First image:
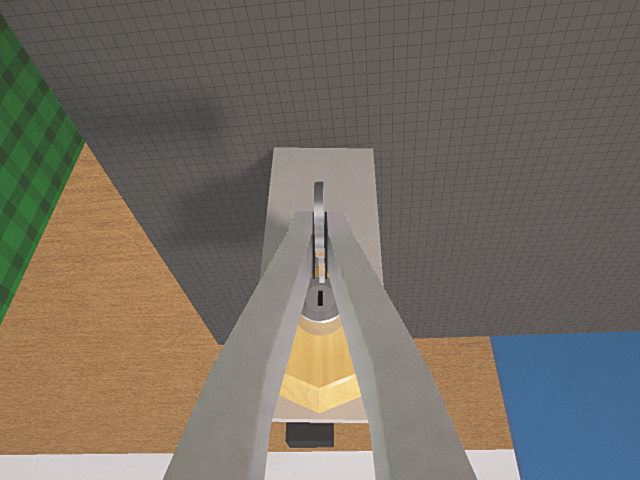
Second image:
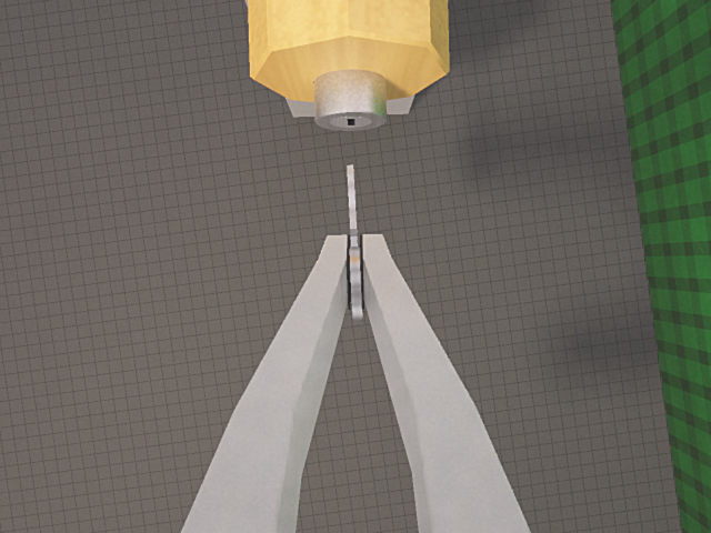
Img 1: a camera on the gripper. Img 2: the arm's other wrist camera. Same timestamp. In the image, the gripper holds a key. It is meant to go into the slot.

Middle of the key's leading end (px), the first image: [322, 280]
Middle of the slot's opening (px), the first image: [320, 298]
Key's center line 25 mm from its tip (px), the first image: [320, 245]
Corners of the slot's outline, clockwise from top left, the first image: [317, 290], [323, 290], [323, 306], [317, 305]
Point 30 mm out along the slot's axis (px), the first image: [320, 260]
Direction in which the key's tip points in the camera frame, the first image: [0.03, 0.62, 0.78]
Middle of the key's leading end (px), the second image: [350, 165]
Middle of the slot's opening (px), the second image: [351, 122]
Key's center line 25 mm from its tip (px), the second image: [354, 239]
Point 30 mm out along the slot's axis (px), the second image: [353, 210]
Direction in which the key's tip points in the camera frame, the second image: [-0.05, -1.00, -0.03]
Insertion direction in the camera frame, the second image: [-0.03, -1.00, -0.01]
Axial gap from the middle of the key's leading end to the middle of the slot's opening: 14.8 mm
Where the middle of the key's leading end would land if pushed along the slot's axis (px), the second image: [349, 122]
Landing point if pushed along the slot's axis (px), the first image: [322, 298]
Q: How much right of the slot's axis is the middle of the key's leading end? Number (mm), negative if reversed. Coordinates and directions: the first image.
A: +0.7
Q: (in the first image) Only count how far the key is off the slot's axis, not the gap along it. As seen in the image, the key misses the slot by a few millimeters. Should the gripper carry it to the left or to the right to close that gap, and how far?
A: To the left, 0.7 mm
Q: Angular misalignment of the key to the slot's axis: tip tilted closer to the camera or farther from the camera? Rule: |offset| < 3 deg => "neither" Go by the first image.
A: neither
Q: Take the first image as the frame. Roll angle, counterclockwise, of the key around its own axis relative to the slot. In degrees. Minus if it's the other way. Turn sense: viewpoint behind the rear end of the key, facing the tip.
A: +0.9
